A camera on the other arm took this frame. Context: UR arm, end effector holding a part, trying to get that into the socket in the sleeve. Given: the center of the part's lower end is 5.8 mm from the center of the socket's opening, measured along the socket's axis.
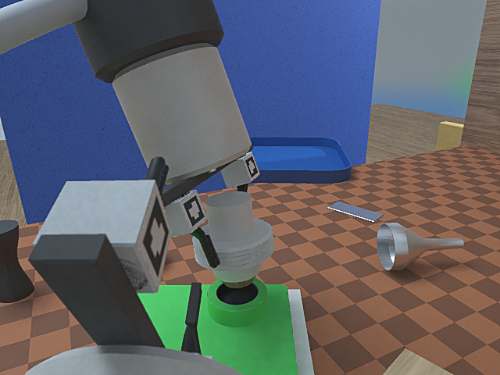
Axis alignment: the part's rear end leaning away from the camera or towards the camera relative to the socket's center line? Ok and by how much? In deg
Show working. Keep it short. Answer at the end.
Tip at [238, 279]
50 mm back along its center line: [229, 206]
If it were straight, that would be at [236, 207]
The difference has a component of 1.7 px away from the camera
At about 0.68 px/mm, that's 1.7 / 0.68 = 2.5 mm
Its rear end leans asin(2.5 / 50) = 3° that way, so its tip points towards the camera
Answer: away, 3 deg

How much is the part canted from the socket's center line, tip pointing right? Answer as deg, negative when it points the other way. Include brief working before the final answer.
Tip at [238, 279]
50 mm back along its center line: [229, 206]
If it were straight, that would be at [236, 207]
The difference has a component of 7.2 px left
At about 1.7 px/mm, that's 7.2 / 1.7 = 4.2 mm
Its rear end leans asin(4.2 / 50) = 5° that way, so its tip points right
Answer: 5

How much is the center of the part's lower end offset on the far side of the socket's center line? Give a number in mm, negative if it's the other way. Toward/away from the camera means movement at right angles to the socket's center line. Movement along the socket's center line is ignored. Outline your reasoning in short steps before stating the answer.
Tip at [238, 279], socket at [237, 291]
Gap along the axis ≈ 5.8 mm
Pushed straight in, it lands at [238, 287]
Its miss has a component of 3.7 px away from the camera
Scale that way ≈ 0.95 px/mm
Offset = 3.7 / 0.95 = 3.9 mm
Answer: 3.9

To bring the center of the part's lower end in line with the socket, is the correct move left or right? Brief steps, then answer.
Tip at [238, 279], socket at [237, 291]
Gap along the axis ≈ 5.8 mm
Pushed straight in, it lands at [238, 287]
Its miss has a component of 1.8 px right
Scale that way ≈ 1.58 px/mm
Offset = 1.8 / 1.58 = 1.1 mm
Answer: left
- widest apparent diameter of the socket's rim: 40 px
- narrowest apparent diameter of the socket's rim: 24 px
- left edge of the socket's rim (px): [217, 292]
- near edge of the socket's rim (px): [237, 304]
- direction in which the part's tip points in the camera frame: [0.10, 0.94, 0.31]
